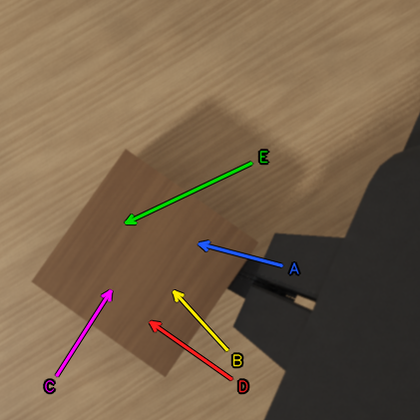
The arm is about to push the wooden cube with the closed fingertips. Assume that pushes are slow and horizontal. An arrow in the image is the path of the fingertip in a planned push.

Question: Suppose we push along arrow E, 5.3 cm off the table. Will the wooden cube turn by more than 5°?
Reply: Yes
